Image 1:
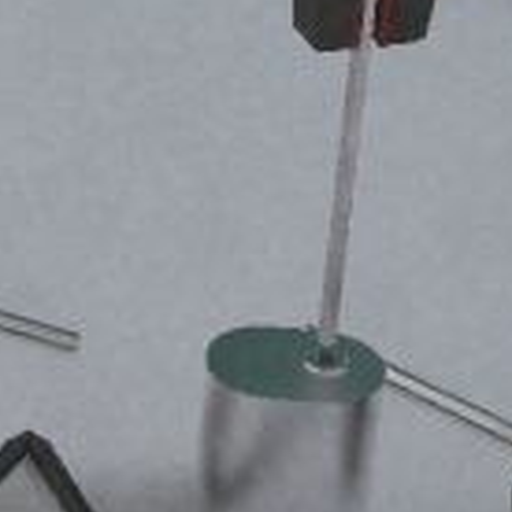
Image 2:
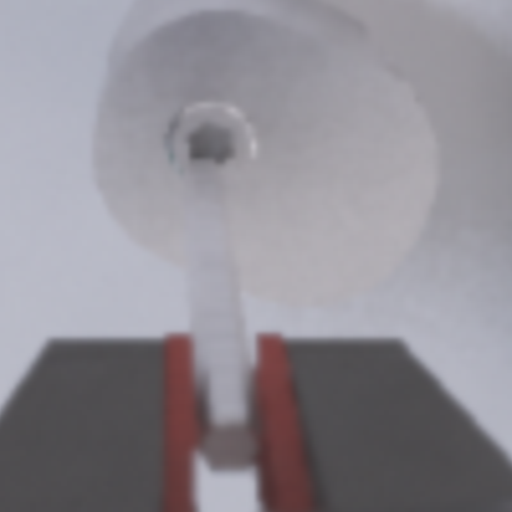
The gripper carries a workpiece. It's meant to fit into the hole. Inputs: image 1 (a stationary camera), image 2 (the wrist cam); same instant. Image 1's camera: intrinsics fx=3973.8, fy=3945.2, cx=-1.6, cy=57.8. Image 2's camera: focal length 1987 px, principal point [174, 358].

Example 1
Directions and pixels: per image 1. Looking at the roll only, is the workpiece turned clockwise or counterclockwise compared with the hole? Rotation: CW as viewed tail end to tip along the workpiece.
Counterclockwise

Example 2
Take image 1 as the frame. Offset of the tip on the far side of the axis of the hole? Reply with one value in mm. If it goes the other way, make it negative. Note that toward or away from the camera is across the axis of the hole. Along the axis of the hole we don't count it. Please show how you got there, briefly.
Tip at [326, 341], hole at [325, 359]
Gap along the axis ≈ 2.3 mm
Pushed straight in, it lands at [325, 352]
Its miss has a component of 7.3 px farther from the camera
Scale that way ≈ 3.03 px/mm
Offset = 7.3 / 3.03 = 2.4 mm
Answer: 2.4

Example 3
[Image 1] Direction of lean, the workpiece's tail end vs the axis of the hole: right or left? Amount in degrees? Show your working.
Tip at [326, 341]
50 mm back along its center line: [355, 90]
If it were straight, that would be at [355, 88]
The difference has a component of 0.1 px right
At about 6.03 px/mm, that's 0.1 / 6.03 = 0.0 mm
Its tail end leans asin(0.0 / 50) = 0° that way
Answer: 0°

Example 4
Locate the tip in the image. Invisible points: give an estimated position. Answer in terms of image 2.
[202, 176]

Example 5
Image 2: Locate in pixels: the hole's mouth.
[211, 145]

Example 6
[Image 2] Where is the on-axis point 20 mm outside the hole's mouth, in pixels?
[216, 196]

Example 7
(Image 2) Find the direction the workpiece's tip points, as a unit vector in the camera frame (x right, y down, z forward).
[-0.01, -0.29, 0.96]

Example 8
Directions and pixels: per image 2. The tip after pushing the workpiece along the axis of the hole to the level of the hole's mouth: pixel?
[202, 171]

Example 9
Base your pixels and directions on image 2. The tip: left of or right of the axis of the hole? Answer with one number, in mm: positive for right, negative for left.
-0.8

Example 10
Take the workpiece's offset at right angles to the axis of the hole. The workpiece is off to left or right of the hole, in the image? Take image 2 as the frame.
Left
